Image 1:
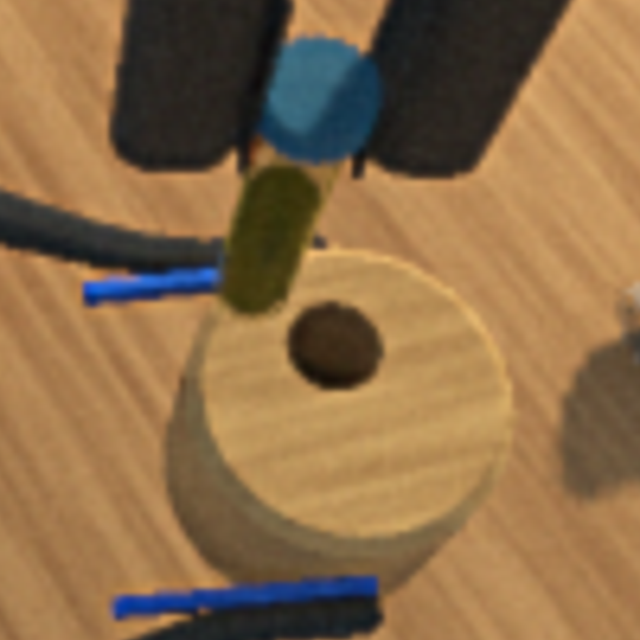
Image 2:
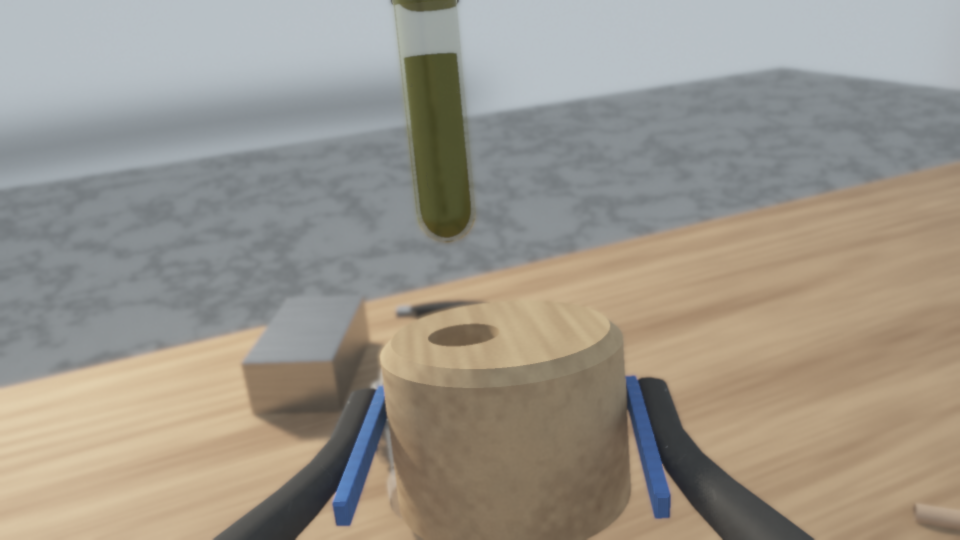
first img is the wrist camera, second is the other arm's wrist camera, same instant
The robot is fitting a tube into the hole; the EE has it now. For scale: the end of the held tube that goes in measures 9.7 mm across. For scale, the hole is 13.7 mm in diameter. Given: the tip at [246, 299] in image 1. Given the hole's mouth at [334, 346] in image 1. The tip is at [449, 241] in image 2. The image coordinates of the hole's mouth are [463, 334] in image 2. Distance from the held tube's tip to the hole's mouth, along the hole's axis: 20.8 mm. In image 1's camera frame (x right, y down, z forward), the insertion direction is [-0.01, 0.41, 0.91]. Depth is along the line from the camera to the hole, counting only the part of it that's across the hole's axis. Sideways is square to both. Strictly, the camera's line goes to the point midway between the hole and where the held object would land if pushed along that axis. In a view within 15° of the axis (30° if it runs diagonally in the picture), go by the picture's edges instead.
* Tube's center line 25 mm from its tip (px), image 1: [277, 211]
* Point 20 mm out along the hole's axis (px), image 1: [363, 287]
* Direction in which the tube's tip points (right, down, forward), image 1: [-0.01, 0.41, 0.91]
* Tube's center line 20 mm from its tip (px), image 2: [436, 116]
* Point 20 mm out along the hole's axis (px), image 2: [453, 230]
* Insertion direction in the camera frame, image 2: [0.09, 0.97, 0.22]
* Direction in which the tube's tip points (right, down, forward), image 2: [0.09, 0.97, 0.22]
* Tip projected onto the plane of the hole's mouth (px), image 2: [461, 362]
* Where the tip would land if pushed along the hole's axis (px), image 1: [225, 359]

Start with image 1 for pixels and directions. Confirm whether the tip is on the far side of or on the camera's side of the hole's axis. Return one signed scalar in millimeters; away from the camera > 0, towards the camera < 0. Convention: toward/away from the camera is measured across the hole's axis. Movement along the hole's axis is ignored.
-8.5

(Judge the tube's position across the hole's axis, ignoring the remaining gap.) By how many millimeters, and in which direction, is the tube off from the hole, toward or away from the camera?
8.5 mm toward the camera

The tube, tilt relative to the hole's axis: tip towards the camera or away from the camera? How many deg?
0.2 degrees away
